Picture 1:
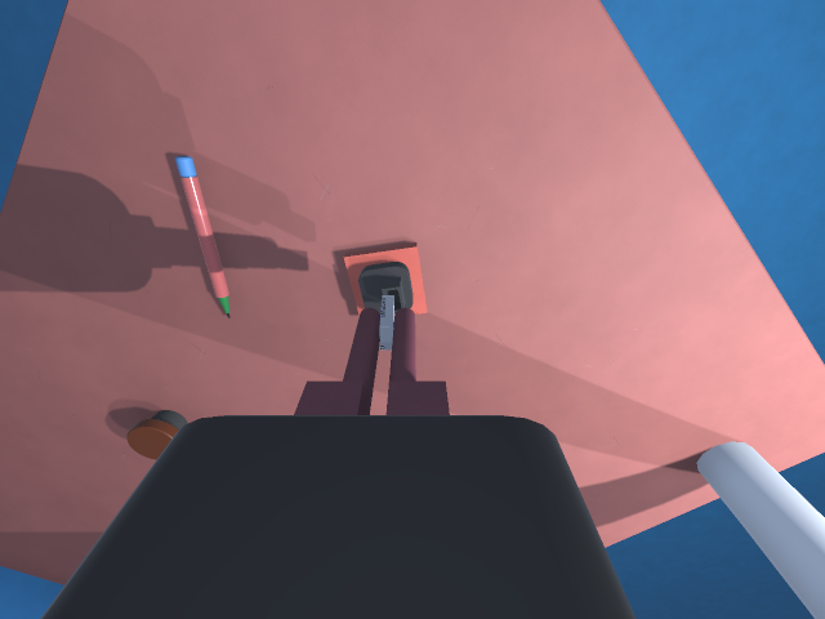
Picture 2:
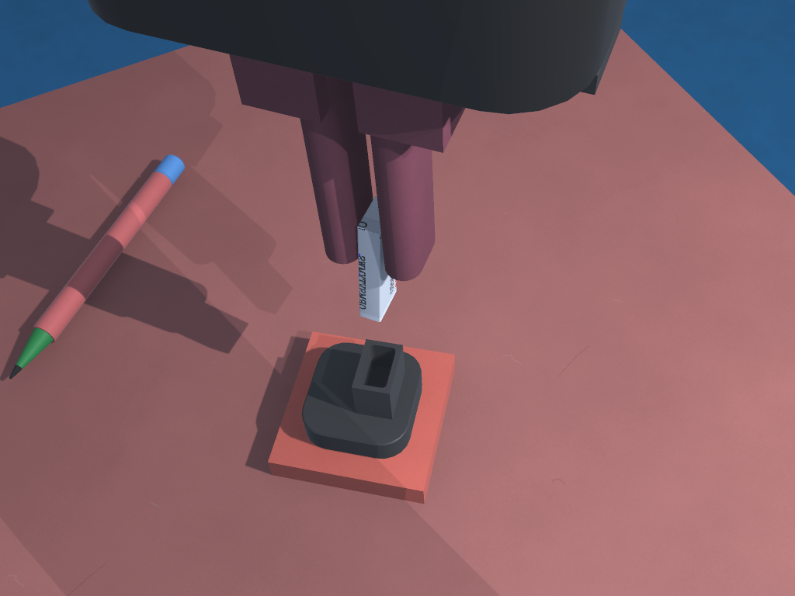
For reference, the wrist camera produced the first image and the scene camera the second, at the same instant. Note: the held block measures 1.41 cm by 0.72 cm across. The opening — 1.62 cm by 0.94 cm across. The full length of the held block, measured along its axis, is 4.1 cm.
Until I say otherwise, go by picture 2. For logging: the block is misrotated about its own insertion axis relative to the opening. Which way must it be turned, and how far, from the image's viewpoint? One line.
counterclockwise 9 degrees

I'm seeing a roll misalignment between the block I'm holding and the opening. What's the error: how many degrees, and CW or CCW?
9° CW

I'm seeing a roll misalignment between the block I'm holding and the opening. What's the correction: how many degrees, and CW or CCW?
9° CCW

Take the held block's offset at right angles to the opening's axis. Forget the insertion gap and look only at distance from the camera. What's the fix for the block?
Move it toward the camera.

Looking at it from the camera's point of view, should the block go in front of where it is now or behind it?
front

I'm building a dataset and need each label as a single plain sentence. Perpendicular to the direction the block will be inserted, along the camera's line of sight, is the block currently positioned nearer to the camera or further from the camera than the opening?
It is positioned further from the camera.

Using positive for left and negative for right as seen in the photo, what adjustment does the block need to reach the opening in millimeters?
+3 mm

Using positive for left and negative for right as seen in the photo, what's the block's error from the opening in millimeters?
-3 mm

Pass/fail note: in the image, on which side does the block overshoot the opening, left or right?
Right

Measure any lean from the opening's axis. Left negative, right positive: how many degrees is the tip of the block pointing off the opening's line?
-4°

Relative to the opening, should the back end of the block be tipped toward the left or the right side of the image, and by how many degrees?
Toward the left side, 4 degrees

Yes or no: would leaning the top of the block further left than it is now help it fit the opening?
yes
